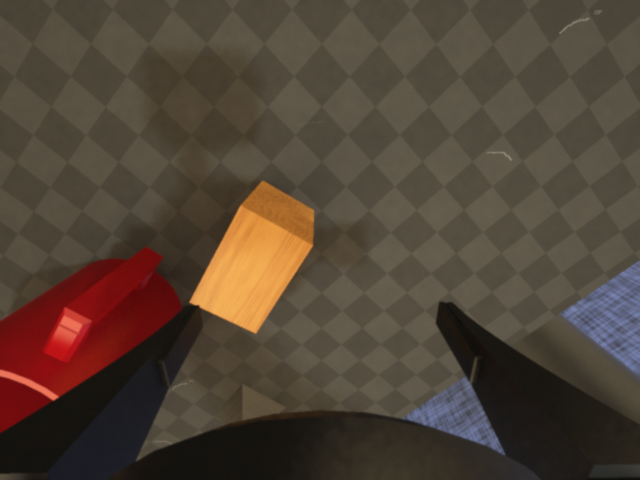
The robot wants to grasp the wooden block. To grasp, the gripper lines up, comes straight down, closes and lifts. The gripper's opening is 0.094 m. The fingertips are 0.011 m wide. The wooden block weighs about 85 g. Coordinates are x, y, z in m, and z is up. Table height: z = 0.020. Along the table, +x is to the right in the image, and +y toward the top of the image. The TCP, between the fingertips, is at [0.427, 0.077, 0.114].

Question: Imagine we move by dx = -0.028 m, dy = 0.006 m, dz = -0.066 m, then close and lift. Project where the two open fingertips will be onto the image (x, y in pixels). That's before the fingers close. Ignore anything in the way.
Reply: [191, 240] and [351, 238]

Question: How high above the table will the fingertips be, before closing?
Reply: 0.029 m

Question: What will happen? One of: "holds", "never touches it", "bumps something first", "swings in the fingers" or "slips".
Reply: holds

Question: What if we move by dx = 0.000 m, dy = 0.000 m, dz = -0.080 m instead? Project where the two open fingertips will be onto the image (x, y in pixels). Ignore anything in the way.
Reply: [245, 241] and [391, 239]

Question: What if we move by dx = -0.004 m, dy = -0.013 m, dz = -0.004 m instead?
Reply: [199, 334] and [419, 331]

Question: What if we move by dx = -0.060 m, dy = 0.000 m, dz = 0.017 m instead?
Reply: [12, 345] and [282, 341]

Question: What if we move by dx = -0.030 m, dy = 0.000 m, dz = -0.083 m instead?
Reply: [199, 239] and [344, 238]

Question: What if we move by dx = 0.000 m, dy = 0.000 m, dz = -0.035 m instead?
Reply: [226, 273] and [411, 271]

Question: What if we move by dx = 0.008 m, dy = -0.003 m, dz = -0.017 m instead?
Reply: [234, 297] and [440, 294]

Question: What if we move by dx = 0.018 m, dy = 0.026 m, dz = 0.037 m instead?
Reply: [205, 316] and [571, 312]
